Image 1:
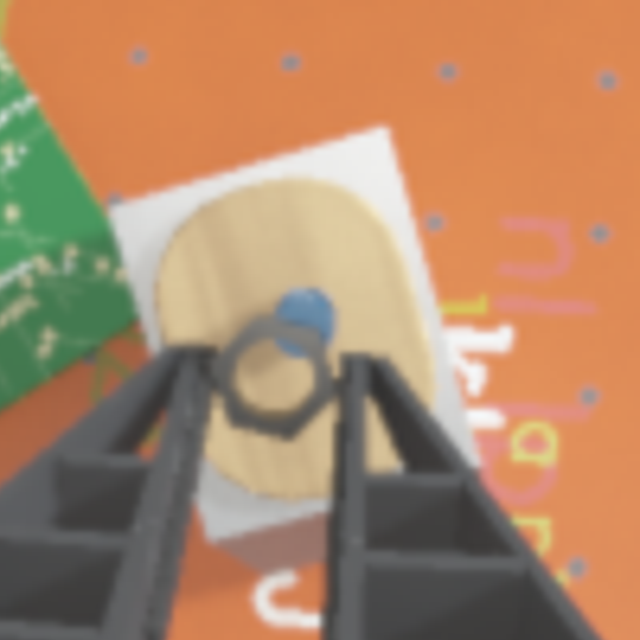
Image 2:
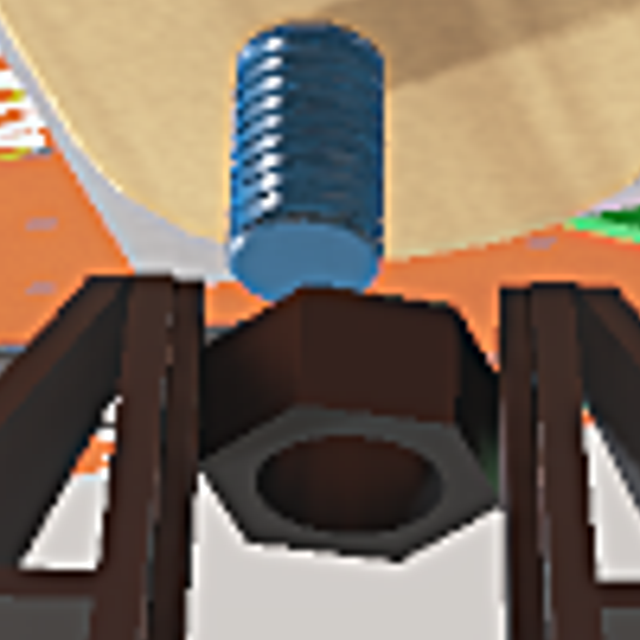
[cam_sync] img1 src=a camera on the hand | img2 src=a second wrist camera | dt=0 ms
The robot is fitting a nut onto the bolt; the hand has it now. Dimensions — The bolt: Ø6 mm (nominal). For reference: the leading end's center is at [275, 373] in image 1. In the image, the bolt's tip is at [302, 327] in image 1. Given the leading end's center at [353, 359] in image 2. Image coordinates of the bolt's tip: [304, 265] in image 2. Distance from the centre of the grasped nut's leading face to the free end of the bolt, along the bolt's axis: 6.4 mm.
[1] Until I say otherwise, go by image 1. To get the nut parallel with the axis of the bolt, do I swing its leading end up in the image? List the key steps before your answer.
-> Leading end at [275, 373]
10 mm back along its center line: [271, 386]
If it were straight, that would be at [269, 391]
The difference has a component of 5.1 px up in the image
At about 12.25 px/mm, that's 5.1 / 12.25 = 0.4 mm
Its rear end leans asin(0.4 / 10) = 2° that way, so its leading end points down in the image
So: yes
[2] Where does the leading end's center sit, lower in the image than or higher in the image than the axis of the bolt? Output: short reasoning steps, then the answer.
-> Leading end at [275, 373], bolt at [302, 327]
Gap along the axis ≈ 6.4 mm
Pushed straight on, it lands at [279, 362]
Its miss has a component of 34.9 px down in the image
Scale that way ≈ 10.9 px/mm
Offset = 34.9 / 10.9 = 3.2 mm
So: lower
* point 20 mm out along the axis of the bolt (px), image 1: [293, 358]
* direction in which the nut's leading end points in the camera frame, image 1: [0.01, 0.00, 1.00]
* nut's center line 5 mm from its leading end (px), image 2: [349, 483]
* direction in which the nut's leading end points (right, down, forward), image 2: [0.03, -0.71, 0.70]
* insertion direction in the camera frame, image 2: [0.02, -0.68, 0.73]
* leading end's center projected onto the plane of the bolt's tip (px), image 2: [356, 213]
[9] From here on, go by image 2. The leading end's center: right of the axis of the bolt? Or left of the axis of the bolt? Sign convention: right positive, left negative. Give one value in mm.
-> 1.9
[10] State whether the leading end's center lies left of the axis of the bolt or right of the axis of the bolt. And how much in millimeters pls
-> 1.9 mm right
